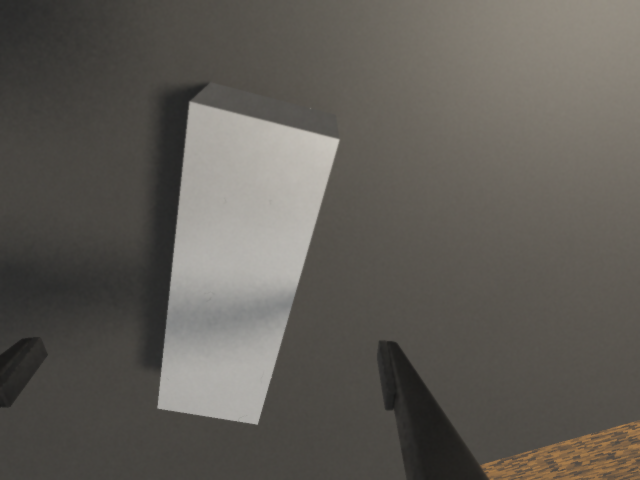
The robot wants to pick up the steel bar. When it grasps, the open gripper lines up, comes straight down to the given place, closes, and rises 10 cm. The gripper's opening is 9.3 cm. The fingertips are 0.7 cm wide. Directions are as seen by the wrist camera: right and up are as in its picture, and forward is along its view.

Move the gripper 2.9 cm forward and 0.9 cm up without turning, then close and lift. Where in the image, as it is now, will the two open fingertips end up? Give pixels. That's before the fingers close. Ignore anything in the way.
(96, 298) and (365, 301)

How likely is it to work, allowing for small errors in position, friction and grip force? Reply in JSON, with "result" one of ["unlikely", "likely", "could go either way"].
{"result": "could go either way"}
